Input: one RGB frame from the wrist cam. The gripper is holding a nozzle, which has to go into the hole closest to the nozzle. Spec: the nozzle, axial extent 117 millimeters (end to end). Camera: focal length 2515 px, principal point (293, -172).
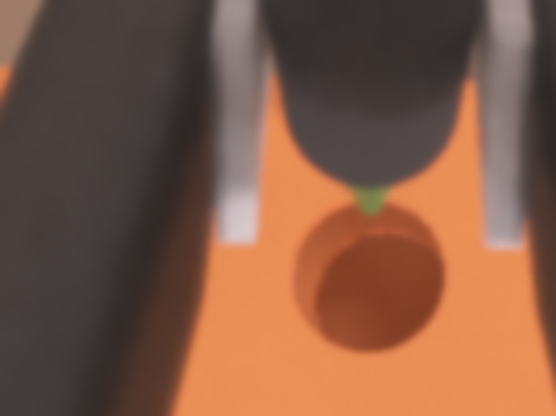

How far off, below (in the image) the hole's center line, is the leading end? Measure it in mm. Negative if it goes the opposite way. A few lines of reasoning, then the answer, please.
Leading end at (370, 204), hole at (368, 273)
Gap along the axis ≈ 1.5 mm
Pushed straight in, it lands at (371, 206)
Its miss has a component of 67.6 px up in the image
Scale that way ≈ 11.76 px/mm
Offset = 67.6 / 11.76 = 5.7 mm
Final answer: -5.7

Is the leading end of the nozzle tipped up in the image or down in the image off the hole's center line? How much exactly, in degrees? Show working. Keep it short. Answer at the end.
Leading end at (370, 204)
50 mm back along its center line: (371, 93)
If it were straight, that would be at (324, 112)
The difference has a component of 18.5 px up in the image
At about 14.97 px/mm, that's 18.5 / 14.97 = 1.2 mm
Its back end leans asin(1.2 / 50) = 1° that way, so its leading end points down in the image
Final answer: down, 1°
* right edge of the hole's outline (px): (446, 273)
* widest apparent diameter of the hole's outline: 158 px
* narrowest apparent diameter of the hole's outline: 155 px
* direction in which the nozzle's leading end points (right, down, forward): [0.03, 0.29, 0.96]
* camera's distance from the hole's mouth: 21.8 cm
